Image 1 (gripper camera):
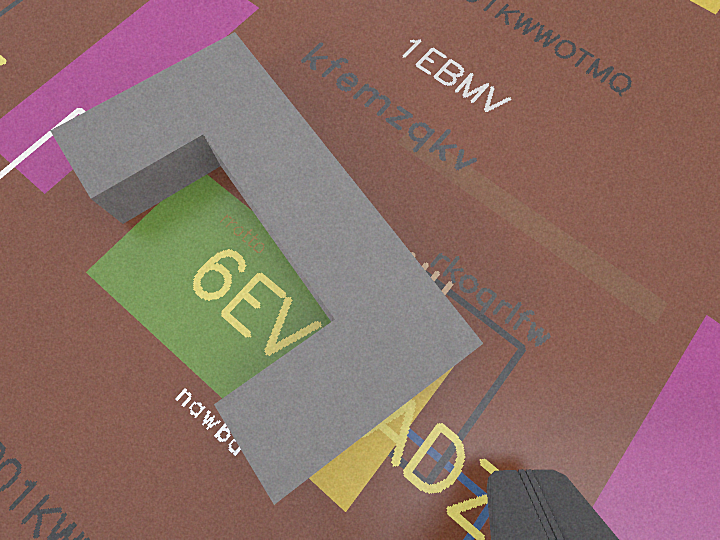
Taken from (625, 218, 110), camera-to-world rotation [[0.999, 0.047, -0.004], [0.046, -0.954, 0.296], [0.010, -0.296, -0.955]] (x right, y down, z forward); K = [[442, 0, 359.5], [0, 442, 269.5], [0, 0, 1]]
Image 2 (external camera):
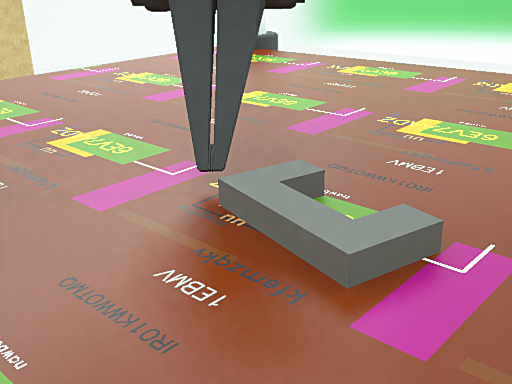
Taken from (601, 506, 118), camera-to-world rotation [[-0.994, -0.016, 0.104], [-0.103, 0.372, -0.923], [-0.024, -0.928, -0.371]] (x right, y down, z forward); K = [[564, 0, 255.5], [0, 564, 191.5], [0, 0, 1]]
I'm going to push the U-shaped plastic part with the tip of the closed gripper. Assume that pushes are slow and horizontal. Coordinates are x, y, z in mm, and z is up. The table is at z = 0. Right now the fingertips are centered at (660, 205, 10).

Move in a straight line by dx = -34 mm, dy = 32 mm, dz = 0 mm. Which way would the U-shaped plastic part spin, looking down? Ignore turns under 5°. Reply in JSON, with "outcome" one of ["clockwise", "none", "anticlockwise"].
{"outcome": "none"}

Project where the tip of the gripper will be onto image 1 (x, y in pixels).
(367, 317)

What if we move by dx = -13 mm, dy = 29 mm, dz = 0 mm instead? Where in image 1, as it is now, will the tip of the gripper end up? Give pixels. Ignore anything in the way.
(460, 334)

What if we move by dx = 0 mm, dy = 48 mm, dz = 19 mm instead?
(542, 225)

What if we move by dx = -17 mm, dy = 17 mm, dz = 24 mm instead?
(466, 383)
